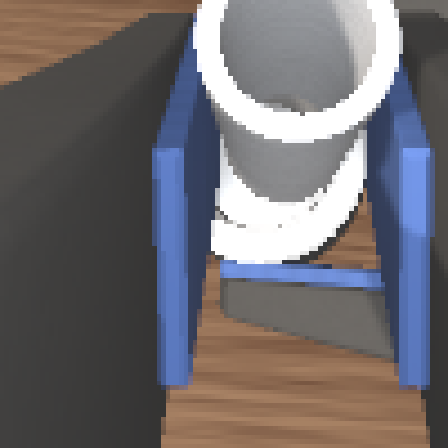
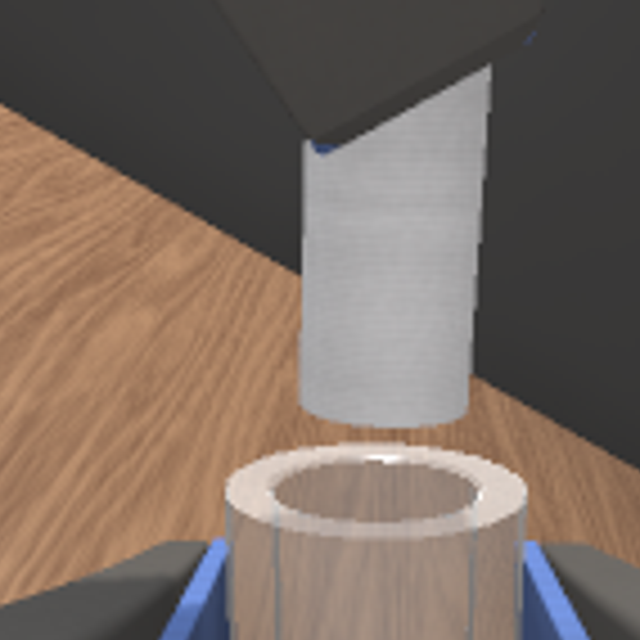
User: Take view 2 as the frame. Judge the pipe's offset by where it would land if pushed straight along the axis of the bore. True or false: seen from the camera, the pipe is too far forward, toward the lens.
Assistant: True

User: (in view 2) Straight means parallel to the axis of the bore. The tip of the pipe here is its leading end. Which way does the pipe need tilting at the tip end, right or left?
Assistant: Right

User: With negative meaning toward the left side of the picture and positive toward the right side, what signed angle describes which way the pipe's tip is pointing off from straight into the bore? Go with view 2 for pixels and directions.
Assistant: -2°

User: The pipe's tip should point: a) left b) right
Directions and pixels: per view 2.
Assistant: b
